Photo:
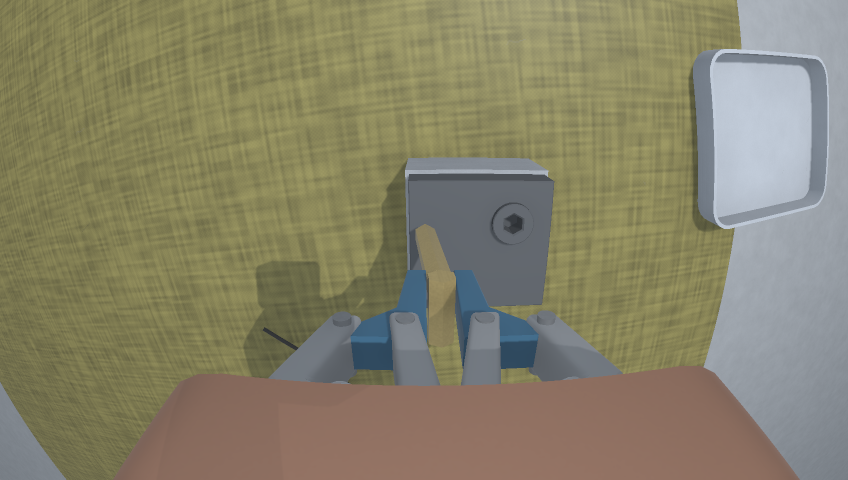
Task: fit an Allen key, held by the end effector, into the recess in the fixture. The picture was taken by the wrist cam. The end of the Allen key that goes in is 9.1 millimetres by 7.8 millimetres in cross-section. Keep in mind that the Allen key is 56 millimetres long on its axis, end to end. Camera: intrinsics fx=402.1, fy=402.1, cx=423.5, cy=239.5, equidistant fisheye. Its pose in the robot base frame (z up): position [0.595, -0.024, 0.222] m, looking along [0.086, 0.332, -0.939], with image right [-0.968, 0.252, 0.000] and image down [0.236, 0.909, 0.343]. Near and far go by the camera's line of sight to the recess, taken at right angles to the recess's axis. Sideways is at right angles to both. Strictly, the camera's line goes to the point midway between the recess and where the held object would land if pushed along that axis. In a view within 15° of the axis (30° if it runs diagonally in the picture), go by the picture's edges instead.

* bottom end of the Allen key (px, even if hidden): (424, 233)
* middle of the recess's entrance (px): (513, 224)
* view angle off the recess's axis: 21.8°
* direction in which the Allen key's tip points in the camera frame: [-0.09, -0.34, 0.94]
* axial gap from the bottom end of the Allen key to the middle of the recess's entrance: 6 mm
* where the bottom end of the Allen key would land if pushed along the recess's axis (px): (424, 228)
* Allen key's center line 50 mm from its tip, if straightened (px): (425, 288)
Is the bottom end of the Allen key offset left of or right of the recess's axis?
left
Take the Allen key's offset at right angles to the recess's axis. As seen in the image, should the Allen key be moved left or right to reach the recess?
Right
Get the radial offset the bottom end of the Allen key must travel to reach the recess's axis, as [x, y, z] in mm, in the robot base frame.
[-37.9, 7.9, 0.0]
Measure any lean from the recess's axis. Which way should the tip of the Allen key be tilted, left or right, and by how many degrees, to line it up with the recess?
Right, 5.1 degrees
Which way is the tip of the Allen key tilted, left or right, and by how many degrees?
Left, 5.1 degrees
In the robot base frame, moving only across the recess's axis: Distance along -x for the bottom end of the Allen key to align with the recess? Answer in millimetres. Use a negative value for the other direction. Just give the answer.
+38
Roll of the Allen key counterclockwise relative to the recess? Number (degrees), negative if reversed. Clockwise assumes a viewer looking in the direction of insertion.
-0.7
